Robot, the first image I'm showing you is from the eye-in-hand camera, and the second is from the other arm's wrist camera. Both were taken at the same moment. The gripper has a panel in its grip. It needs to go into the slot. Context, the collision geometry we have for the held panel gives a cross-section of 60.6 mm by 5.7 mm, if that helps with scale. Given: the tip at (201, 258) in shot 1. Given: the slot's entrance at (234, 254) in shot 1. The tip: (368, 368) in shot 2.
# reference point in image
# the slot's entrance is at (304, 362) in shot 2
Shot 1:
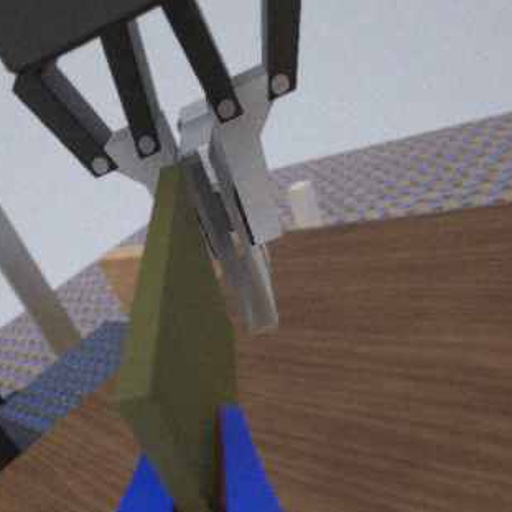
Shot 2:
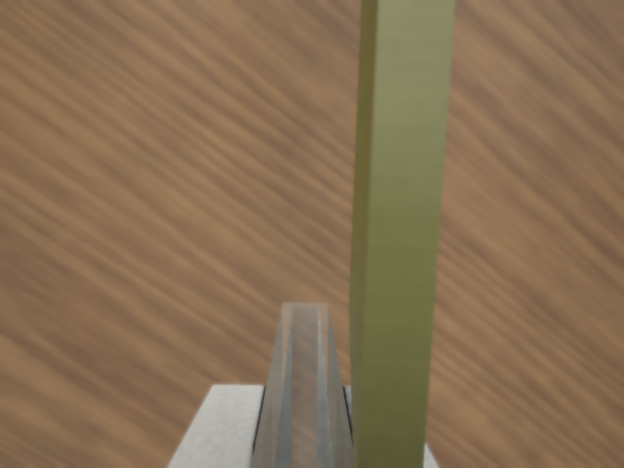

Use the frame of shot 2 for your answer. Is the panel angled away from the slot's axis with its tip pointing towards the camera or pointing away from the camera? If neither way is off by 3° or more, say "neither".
neither
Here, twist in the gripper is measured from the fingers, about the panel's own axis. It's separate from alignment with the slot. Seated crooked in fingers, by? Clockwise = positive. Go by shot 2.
-17°
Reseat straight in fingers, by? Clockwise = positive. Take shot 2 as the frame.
+17°
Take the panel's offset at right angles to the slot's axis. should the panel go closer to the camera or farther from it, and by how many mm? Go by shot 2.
farther from the camera, 2.2 mm
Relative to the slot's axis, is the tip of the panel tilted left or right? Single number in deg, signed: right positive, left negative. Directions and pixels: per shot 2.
-1
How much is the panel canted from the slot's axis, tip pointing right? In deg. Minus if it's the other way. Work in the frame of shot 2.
-1
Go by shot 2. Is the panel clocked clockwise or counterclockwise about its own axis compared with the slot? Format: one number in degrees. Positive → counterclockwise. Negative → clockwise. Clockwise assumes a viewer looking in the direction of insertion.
-5
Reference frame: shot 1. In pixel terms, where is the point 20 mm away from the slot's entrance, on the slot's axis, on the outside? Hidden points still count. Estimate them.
(237, 286)
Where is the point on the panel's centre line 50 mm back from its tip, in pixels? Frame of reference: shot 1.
(198, 356)
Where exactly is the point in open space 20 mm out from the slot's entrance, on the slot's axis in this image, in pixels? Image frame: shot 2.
(306, 245)
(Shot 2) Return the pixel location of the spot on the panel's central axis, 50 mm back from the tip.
(383, 42)
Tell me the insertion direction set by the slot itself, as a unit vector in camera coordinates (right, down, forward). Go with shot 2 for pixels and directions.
[-0.01, 0.99, 0.14]
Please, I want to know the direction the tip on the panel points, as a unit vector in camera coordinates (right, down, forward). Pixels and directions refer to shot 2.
[-0.03, 0.99, 0.13]
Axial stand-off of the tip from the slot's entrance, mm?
0.5 mm
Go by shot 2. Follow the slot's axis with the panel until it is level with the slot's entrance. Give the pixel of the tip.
(368, 371)
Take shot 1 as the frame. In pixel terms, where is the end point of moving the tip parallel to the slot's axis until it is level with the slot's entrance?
(201, 257)
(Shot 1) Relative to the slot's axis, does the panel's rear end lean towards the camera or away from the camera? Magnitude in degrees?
away, 1°
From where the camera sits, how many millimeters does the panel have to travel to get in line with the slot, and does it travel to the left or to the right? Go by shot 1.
10.7 mm, to the right
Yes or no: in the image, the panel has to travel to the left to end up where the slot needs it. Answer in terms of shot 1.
No
